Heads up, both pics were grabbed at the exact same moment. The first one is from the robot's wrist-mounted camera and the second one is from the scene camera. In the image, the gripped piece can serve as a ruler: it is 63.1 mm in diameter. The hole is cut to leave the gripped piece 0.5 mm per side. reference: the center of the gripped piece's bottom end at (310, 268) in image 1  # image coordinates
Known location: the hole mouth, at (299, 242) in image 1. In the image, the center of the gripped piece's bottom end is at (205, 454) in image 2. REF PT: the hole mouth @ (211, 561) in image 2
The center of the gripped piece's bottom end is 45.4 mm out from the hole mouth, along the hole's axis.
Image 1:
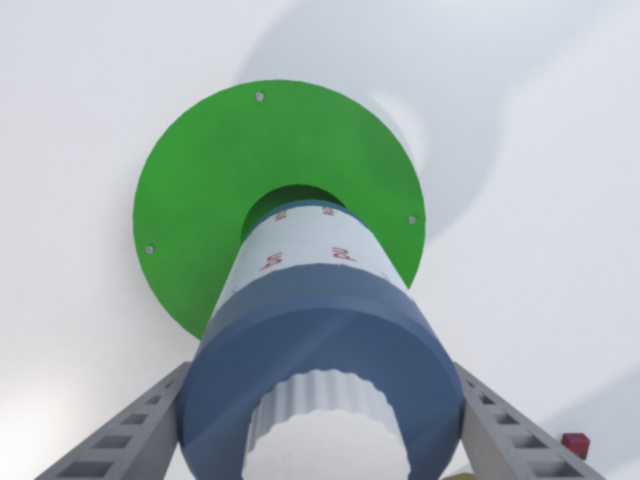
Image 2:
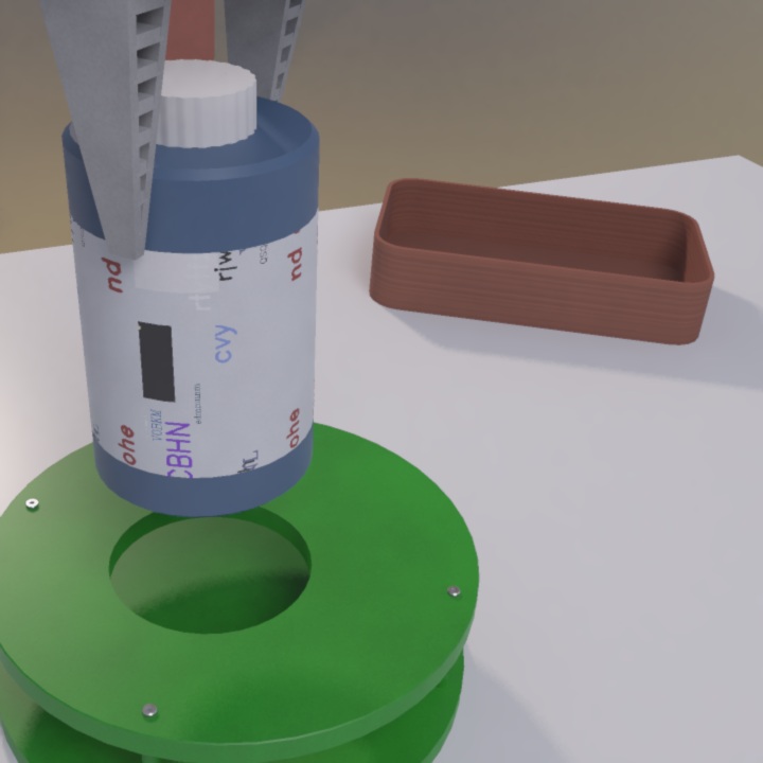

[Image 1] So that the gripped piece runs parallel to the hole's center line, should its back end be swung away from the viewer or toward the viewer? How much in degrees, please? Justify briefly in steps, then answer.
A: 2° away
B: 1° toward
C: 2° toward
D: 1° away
Leading end at (310, 268)
50 mm back along its center line: (314, 322)
If it were straight, that would be at (313, 317)
The difference has a component of 4.8 px away from the viewer
At about 2.8 px/mm, that's 4.8 / 2.8 = 1.7 mm
Its back end leans asin(1.7 / 50) = 2° that way, so its leading end points toward the viewer
Final answer: C
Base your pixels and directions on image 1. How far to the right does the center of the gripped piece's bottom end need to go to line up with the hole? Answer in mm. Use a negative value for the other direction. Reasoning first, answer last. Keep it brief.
Leading end at (310, 268), hole at (299, 242)
Gap along the axis ≈ 45.4 mm
Pushed straight in, it lands at (308, 242)
Its miss has a component of 9.0 px to the right
Scale that way ≈ 1.83 px/mm
Offset = 9.0 / 1.83 = 4.9 mm
Final answer: -4.9
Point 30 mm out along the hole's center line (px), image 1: (299, 259)
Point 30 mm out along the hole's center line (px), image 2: (211, 486)
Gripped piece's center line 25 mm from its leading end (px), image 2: (202, 382)
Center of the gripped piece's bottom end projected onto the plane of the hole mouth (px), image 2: (205, 571)
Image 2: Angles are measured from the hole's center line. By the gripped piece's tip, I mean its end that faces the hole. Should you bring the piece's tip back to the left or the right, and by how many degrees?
The left, 2°
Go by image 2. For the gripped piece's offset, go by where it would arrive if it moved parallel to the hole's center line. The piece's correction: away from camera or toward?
Away from the camera.
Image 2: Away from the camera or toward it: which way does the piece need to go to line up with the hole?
away
